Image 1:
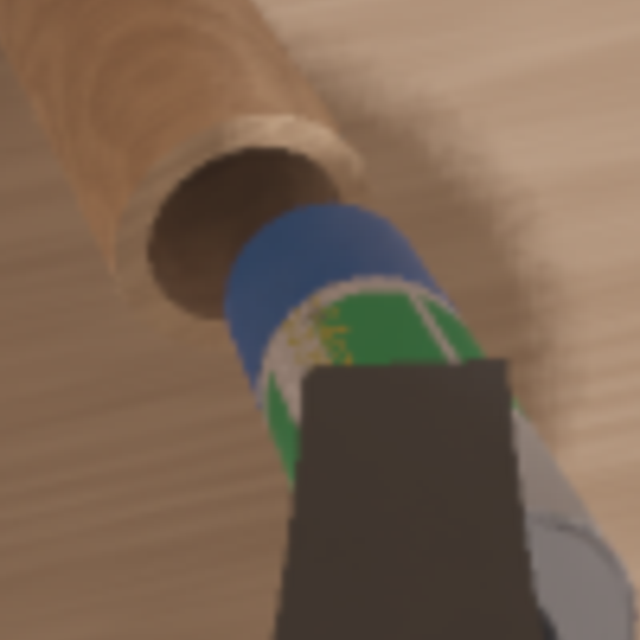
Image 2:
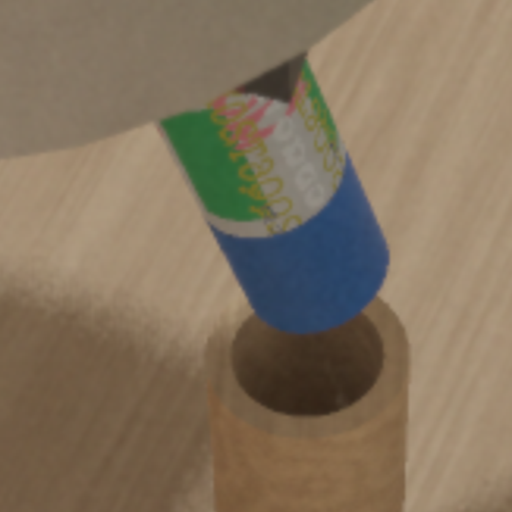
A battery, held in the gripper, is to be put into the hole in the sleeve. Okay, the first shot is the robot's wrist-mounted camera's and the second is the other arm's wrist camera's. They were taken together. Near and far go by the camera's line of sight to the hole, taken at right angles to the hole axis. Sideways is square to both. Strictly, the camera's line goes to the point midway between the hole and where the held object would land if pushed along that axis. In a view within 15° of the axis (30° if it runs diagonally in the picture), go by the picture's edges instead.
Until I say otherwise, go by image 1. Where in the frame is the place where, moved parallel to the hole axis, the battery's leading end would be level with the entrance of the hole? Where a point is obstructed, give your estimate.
(282, 228)

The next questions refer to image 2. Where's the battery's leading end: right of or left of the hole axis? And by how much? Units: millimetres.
Right, 1 mm

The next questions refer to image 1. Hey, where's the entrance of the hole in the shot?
(246, 235)

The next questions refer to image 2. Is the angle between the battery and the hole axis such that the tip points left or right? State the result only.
Right

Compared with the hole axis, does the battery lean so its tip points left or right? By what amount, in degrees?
Right, 16°

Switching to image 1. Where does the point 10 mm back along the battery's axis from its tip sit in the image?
(352, 349)

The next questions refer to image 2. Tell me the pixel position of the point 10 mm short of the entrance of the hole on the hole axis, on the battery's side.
(306, 290)

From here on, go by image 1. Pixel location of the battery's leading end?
(324, 297)

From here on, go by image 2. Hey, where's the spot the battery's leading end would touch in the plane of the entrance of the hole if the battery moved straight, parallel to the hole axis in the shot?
(318, 334)

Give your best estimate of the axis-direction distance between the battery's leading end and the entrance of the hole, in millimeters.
9 mm

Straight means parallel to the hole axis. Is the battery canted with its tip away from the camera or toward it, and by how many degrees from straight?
Tip away from the camera, 2°

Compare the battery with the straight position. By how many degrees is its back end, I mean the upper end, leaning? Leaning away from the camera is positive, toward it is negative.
-2°

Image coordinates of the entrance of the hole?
(307, 354)

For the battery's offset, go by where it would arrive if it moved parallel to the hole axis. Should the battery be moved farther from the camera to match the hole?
No

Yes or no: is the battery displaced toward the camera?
No

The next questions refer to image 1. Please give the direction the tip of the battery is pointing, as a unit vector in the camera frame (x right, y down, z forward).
[-0.18, -0.28, 0.94]

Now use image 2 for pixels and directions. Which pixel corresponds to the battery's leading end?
(318, 273)
